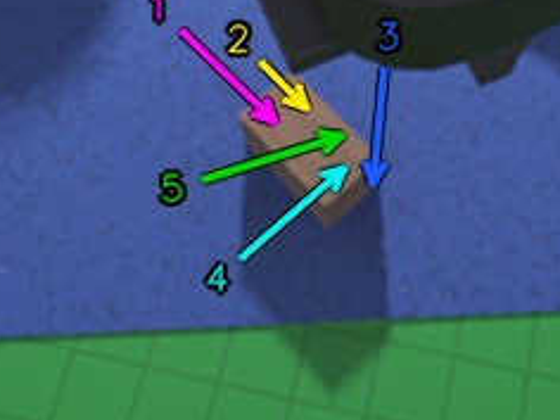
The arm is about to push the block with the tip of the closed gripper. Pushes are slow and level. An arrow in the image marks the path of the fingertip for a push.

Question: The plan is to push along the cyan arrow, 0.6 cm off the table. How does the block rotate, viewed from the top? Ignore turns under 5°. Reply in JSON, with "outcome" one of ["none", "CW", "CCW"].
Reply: {"outcome": "CCW"}
